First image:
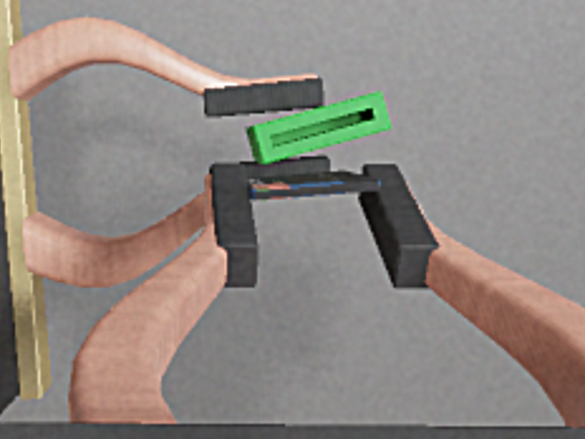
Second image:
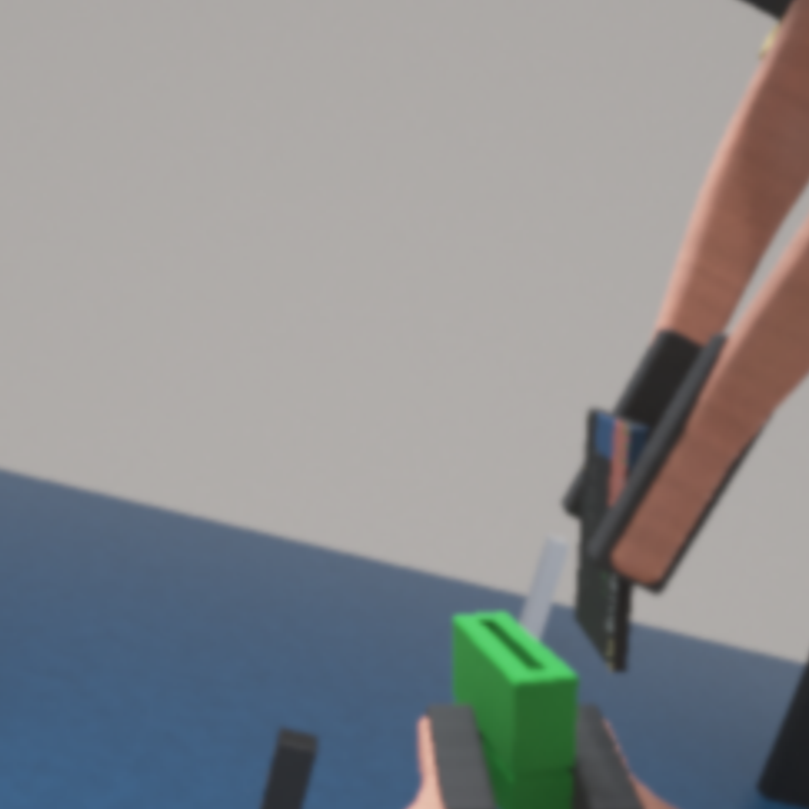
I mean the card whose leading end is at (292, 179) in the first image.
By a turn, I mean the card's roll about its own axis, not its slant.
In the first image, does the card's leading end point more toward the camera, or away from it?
Away
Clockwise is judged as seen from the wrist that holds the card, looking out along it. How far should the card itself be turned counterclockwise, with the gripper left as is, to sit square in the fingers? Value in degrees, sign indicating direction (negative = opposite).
-5
